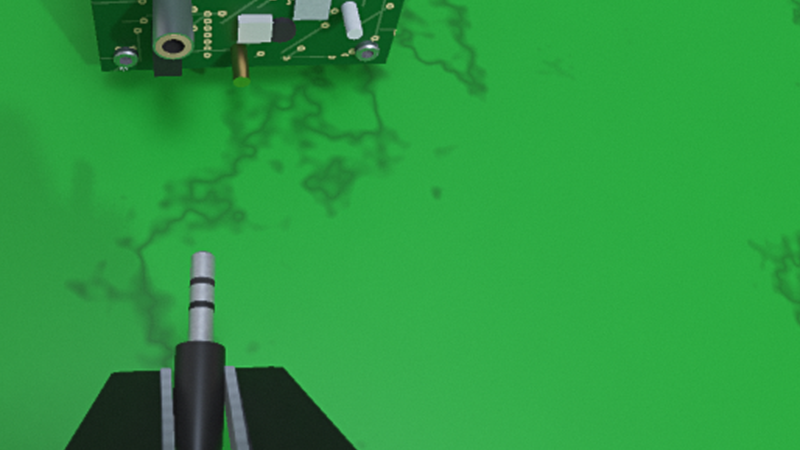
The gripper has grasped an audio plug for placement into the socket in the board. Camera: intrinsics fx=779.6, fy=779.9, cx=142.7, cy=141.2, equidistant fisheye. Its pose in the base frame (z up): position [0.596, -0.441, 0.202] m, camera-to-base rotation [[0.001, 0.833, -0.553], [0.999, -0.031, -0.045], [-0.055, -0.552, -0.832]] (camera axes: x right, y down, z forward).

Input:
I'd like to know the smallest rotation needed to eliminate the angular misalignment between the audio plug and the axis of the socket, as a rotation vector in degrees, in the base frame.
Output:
[0, 0, 4]
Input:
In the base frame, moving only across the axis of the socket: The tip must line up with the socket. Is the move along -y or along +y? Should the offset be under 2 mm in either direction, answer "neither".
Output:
-y
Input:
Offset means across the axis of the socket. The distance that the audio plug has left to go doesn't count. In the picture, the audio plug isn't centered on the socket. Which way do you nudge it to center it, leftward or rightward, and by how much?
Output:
Leftward, 3.3 mm
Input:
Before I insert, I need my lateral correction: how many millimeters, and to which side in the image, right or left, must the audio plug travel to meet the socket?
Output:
3.3 mm, left
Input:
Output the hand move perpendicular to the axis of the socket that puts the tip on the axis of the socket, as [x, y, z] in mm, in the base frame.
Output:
[0.0, -3.3, -1.5]
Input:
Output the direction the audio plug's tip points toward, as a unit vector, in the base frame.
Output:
[-1.00, 0.06, 0.00]
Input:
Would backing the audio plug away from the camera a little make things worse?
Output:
No
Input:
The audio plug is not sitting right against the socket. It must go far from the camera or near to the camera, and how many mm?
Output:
Far from the camera, by 1.4 mm.
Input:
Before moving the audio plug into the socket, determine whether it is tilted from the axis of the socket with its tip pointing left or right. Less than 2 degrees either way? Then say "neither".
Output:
Right
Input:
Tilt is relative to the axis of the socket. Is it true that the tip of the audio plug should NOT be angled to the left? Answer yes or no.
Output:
no
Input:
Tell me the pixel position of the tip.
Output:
(203,254)
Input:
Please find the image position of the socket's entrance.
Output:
(173,46)
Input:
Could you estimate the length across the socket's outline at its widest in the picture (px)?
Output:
23
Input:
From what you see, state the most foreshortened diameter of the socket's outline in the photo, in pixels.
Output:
15
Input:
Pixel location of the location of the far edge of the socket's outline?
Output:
(173,53)
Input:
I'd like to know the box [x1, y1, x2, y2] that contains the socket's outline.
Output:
[162, 38, 184, 53]
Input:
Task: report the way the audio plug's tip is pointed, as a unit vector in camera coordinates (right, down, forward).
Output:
[0.06, -0.83, 0.55]
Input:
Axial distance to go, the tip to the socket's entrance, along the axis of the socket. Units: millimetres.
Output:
39.6 mm
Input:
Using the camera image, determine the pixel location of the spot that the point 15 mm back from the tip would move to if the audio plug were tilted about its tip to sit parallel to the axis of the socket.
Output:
(207,355)
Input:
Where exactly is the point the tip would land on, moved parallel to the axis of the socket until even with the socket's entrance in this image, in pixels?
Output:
(192,40)
